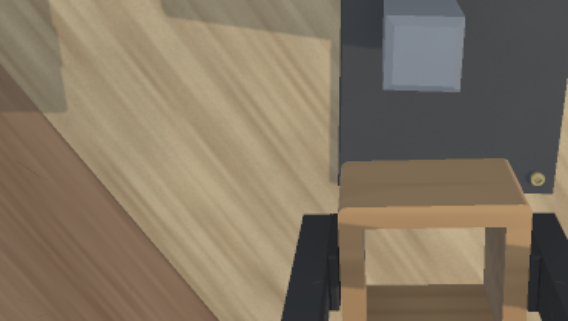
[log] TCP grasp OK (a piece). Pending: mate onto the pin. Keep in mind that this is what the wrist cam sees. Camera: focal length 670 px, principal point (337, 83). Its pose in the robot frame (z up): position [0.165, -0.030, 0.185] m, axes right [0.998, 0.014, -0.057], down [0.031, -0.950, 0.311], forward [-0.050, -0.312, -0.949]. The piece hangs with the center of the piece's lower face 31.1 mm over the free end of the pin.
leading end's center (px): (424, 233)
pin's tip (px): (424, 56)
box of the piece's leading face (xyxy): [340, 157, 509, 302]
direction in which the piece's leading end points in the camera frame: [0.04, -0.31, 0.95]
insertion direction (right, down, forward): [0.06, -0.31, 0.95]
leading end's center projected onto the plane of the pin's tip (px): (416, 166)
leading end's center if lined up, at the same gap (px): (434, 102)
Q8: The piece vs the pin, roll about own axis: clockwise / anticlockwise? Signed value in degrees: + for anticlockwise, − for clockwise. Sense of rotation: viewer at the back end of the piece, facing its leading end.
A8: +3
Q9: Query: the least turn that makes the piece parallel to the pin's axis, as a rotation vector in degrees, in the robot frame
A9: [0, -1, 0]
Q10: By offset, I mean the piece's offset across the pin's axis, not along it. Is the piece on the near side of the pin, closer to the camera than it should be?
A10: No
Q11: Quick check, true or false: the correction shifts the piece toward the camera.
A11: True
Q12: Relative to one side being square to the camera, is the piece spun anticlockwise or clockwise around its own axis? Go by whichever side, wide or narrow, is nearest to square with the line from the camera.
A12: clockwise
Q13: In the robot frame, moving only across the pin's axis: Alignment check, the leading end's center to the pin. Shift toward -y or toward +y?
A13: +y
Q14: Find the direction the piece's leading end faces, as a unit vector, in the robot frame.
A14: [-0.02, 0.00, -1.00]
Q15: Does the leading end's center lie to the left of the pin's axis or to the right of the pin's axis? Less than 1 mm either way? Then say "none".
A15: left
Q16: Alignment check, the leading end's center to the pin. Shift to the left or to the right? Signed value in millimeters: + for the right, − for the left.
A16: +6
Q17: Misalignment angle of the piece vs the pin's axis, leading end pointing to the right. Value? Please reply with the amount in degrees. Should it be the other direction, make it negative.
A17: -1
